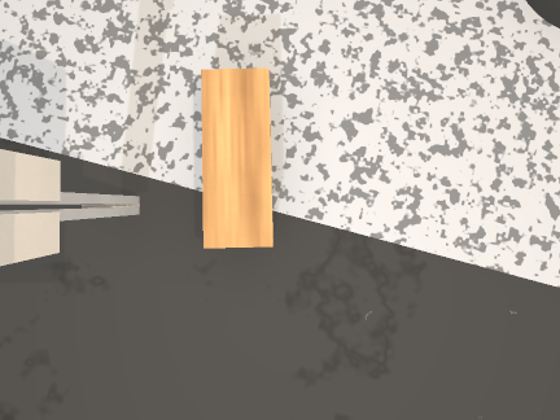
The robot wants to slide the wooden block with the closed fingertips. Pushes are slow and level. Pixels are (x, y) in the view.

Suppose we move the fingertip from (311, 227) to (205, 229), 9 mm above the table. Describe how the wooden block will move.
It slides, and turns clockwise by about 40° (seen from above).
